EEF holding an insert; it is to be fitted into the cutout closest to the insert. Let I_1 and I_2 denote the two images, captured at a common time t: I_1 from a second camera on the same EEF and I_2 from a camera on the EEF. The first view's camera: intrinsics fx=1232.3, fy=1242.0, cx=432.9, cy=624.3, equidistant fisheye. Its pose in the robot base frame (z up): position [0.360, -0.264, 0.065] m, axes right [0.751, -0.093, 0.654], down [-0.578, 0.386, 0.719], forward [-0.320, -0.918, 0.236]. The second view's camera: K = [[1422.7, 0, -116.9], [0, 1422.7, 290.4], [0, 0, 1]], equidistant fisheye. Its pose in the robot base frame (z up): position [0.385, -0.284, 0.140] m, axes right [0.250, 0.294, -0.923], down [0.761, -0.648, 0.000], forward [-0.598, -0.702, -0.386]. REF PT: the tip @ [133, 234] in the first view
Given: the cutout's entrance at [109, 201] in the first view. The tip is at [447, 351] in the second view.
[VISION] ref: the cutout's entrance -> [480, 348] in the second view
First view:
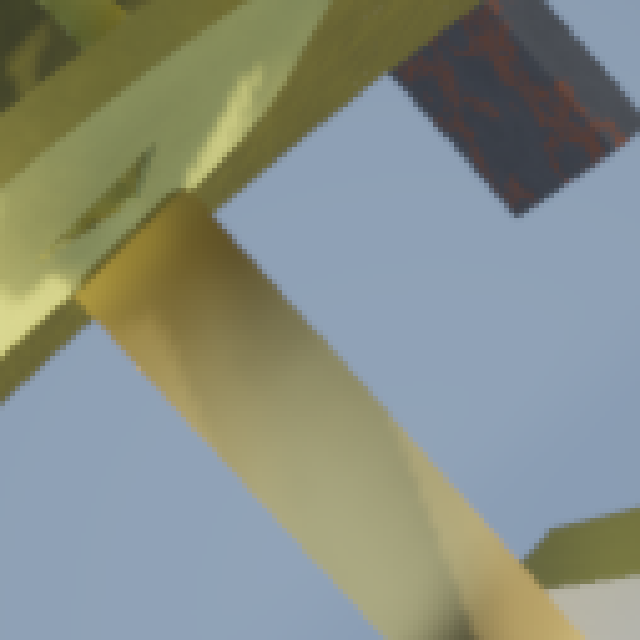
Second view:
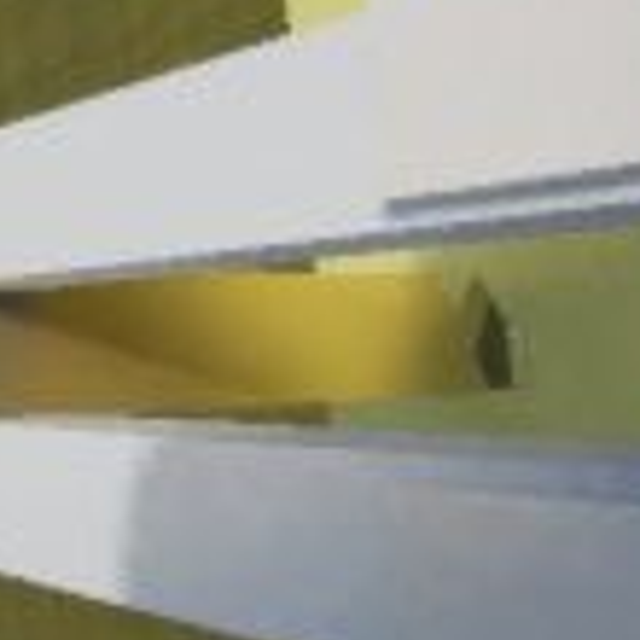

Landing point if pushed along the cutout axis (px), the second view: [469, 350]
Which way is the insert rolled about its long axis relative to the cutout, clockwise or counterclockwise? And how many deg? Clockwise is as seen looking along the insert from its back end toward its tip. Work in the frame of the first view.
Clockwise, 5.6°
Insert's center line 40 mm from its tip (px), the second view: [50, 364]
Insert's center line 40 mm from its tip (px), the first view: [475, 616]
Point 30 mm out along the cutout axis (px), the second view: [207, 357]
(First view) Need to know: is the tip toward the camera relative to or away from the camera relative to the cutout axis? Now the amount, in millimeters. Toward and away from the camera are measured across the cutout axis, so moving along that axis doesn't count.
Away, 1.4 mm
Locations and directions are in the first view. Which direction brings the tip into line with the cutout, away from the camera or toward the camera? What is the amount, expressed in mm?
Toward, 1.4 mm
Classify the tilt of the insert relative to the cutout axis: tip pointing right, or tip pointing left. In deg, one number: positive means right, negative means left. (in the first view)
0.0
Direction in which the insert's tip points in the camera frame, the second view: [0.92, 0.00, 0.39]
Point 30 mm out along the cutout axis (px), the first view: [372, 494]
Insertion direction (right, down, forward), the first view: [-0.65, -0.72, -0.24]
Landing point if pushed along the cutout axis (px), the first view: [108, 207]
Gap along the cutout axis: 2.9 mm
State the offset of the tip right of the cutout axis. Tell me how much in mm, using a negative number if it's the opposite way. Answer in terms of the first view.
-0.3
